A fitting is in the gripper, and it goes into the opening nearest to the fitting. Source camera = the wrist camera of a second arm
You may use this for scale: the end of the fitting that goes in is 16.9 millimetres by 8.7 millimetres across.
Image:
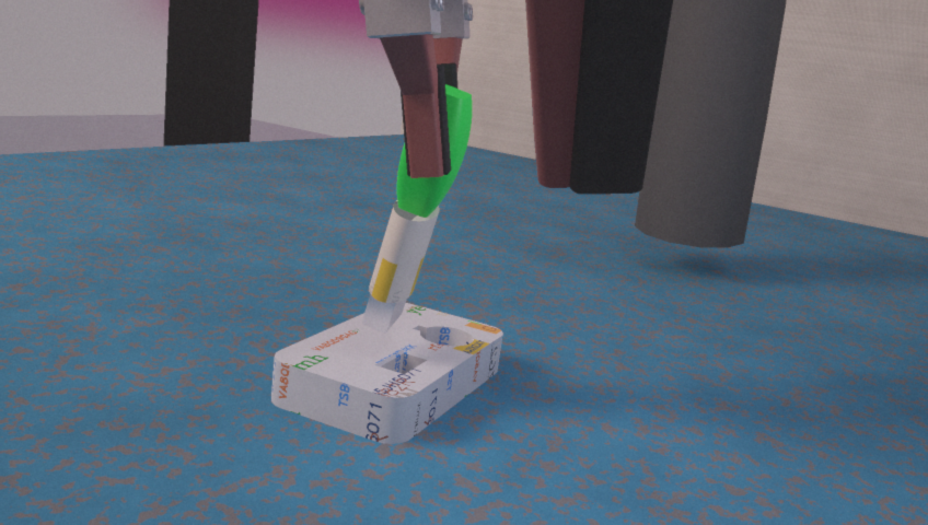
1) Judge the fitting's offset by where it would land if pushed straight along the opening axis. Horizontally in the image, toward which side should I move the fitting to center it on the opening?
The right.
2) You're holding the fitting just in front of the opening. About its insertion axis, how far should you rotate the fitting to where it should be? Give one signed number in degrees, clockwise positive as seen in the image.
+13°
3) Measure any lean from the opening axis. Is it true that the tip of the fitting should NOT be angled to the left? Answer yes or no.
yes
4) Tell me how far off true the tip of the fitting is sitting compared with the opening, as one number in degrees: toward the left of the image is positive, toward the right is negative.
10°
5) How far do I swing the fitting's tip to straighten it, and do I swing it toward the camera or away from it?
9°, toward the camera
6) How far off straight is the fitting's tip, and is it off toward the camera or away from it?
9°, away from the camera
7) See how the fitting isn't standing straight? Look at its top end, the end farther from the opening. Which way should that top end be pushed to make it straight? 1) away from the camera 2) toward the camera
1
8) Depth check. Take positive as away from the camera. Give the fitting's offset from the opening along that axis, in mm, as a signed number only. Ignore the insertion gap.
+5.6
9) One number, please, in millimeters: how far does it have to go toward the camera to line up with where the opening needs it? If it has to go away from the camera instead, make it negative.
+5.6 mm
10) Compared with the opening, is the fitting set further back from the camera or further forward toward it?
Further back
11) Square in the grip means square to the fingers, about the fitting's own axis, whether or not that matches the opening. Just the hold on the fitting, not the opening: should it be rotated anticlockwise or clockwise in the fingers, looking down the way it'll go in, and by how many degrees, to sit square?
Anticlockwise, 5°
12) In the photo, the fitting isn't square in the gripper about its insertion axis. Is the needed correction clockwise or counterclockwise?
Counterclockwise
